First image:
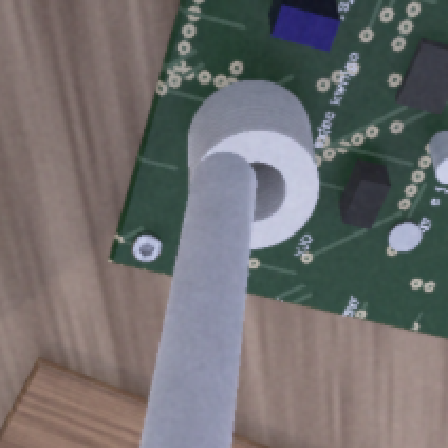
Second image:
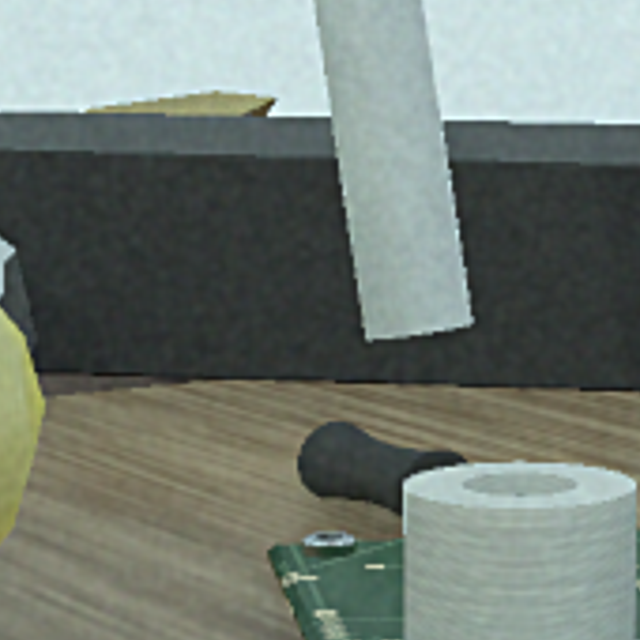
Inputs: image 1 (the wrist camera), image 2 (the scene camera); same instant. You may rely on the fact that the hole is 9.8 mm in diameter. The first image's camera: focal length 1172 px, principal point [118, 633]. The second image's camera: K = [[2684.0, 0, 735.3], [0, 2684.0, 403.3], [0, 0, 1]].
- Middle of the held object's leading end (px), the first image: [223, 184]
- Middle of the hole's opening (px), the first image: [254, 192]
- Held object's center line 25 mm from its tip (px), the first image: [211, 266]
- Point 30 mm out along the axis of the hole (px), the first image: [265, 313]
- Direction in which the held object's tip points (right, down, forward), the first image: [0.12, -0.68, 0.72]
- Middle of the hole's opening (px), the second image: [520, 484]
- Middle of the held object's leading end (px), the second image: [419, 331]
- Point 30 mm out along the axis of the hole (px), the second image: [521, 123]
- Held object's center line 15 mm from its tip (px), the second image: [392, 154]
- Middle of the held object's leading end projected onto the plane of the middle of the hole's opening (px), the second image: [420, 471]
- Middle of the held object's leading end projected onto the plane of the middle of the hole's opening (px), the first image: [220, 139]
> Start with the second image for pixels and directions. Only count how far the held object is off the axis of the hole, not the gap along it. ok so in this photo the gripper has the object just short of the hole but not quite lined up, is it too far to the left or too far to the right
too far to the left
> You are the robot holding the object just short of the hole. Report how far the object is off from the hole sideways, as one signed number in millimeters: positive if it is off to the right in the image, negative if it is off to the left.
-8.4 mm
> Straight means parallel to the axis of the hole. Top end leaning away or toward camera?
away
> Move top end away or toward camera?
toward
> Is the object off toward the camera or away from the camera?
away from the camera
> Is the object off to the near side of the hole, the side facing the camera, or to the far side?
far
